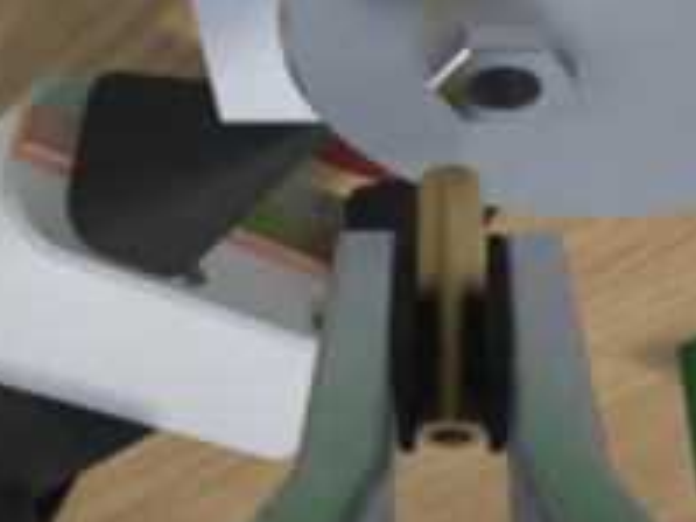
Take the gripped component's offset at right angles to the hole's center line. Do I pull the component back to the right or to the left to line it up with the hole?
right

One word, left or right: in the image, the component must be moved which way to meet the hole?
right

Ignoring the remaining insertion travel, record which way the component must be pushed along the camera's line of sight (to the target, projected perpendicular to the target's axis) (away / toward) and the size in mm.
Toward, 12.4 mm

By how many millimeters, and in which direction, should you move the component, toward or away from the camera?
12.4 mm toward the camera

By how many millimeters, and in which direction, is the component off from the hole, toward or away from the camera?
12.4 mm away from the camera
